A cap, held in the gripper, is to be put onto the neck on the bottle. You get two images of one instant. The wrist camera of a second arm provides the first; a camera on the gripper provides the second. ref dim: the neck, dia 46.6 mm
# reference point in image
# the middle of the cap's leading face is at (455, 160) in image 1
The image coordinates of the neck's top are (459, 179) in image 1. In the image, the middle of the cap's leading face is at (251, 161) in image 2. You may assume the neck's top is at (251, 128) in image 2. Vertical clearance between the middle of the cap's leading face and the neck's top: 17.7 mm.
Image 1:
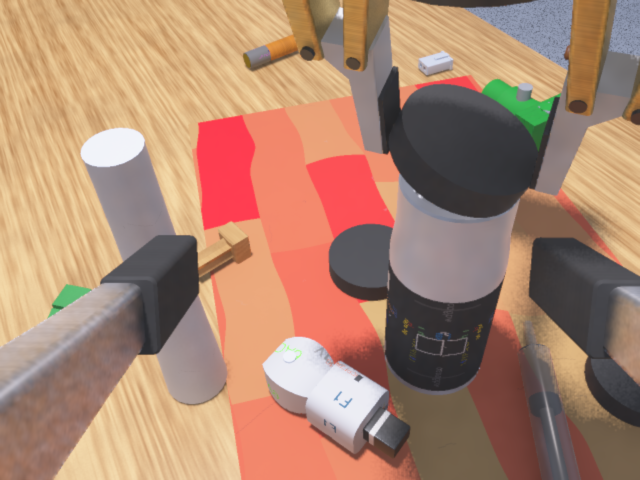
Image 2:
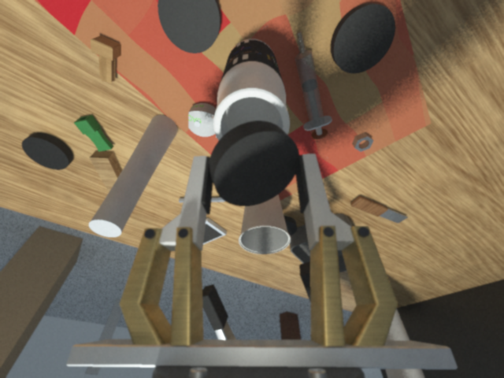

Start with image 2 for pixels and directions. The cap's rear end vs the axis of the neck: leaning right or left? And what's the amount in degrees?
Right, 21°

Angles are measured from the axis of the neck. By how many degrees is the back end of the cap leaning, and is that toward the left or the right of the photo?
21°, toward the right.

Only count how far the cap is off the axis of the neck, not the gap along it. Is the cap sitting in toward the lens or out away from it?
out

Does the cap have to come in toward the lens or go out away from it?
in

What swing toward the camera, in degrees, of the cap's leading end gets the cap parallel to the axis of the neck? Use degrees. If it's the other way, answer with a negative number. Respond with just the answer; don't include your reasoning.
1
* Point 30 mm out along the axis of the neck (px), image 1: (470, 113)
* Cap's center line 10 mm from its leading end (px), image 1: (469, 140)
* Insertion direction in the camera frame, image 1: [0.05, 0.69, 0.72]
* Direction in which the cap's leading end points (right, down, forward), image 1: [-0.28, 0.56, 0.78]
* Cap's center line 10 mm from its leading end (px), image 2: (257, 171)
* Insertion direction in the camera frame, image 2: [0.01, -0.71, 0.71]
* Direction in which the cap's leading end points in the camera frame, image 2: [-0.34, -0.65, 0.68]
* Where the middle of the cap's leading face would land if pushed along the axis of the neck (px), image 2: (251, 144)
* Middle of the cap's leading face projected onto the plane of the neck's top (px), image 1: (450, 197)

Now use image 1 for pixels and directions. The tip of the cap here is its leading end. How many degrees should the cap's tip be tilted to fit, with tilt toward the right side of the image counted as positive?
20°

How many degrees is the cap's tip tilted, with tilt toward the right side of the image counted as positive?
-20°
